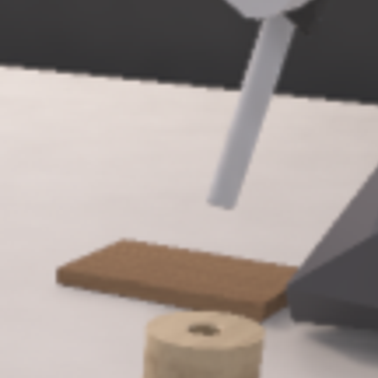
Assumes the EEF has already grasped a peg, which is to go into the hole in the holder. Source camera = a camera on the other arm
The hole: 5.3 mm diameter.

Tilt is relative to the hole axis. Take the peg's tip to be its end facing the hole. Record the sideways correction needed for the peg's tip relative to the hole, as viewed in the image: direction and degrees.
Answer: Right, 13°
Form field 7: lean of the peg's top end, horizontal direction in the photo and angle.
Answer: Right, 13°
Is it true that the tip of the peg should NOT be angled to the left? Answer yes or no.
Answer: yes
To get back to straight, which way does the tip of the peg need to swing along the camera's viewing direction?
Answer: Away from the camera
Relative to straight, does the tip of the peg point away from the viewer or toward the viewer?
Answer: toward
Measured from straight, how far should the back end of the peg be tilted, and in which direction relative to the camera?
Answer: 11°, toward the camera
